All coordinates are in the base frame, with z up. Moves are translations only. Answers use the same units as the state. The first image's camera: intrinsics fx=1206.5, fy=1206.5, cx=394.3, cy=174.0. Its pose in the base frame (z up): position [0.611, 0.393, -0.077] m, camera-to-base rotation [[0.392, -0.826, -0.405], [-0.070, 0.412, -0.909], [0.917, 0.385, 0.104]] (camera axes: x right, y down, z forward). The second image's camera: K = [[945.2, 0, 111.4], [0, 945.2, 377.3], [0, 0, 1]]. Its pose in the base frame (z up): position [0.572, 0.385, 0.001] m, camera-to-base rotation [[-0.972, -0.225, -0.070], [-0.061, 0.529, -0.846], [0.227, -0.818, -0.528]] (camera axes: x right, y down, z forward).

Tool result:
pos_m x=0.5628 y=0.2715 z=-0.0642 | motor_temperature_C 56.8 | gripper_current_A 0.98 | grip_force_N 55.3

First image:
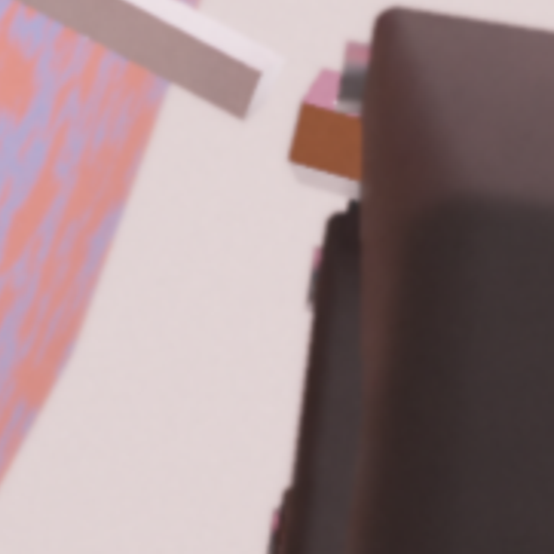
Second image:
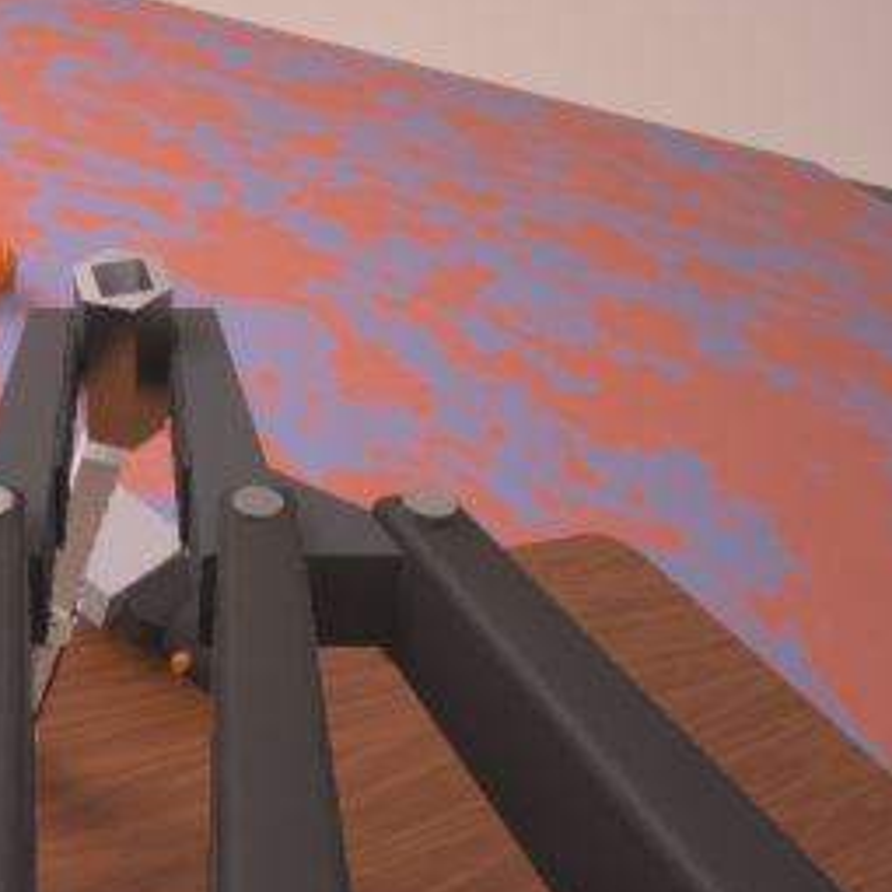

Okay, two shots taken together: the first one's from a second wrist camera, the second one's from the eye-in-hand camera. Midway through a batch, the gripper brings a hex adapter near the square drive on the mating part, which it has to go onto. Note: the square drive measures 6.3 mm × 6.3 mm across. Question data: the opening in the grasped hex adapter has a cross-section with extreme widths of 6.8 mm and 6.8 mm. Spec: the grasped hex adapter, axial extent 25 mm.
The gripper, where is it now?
x=0.5628 y=0.2715 z=-0.0642

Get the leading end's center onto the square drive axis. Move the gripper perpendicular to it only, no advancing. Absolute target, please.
x=0.5642 y=0.2719 z=-0.0643
